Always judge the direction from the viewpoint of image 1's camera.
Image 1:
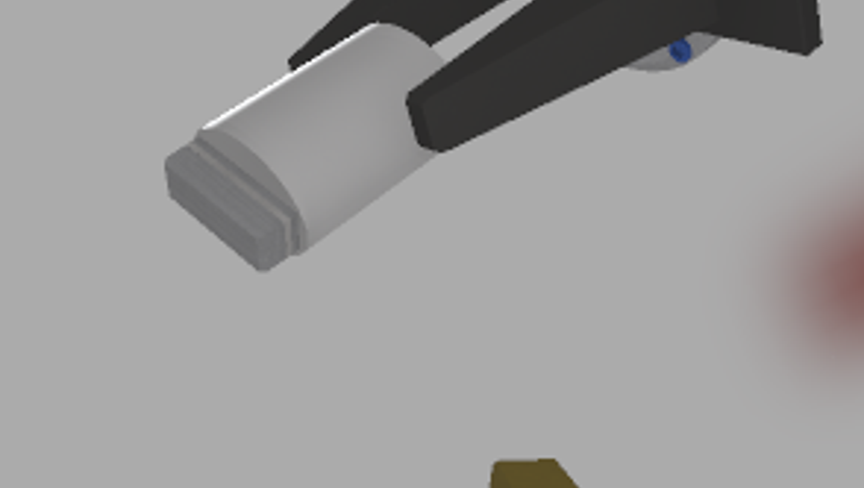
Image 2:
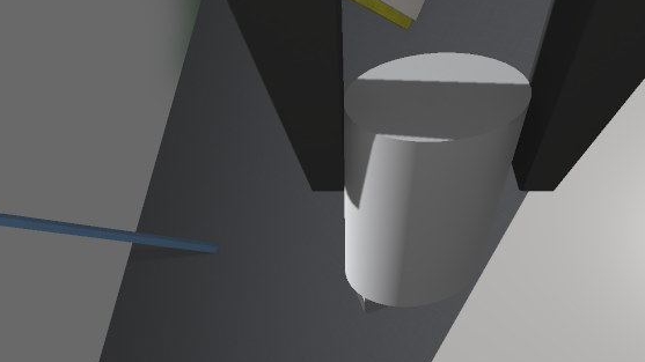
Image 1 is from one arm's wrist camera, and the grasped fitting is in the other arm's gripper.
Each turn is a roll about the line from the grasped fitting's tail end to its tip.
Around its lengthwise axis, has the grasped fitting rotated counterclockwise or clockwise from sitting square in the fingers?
Clockwise
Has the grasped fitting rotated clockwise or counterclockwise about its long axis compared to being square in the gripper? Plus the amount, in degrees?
20° clockwise
